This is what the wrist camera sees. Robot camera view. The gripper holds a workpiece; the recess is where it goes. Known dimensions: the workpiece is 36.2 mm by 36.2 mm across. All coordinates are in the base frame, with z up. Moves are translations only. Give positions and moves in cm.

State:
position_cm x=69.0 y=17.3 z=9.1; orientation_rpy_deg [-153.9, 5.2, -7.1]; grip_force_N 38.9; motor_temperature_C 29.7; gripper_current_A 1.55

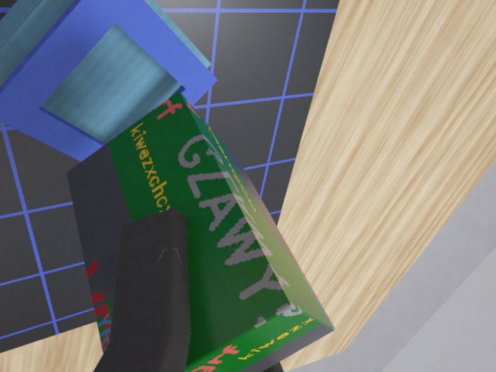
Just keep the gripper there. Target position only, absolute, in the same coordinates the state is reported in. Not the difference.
x=69.0 y=17.3 z=9.1
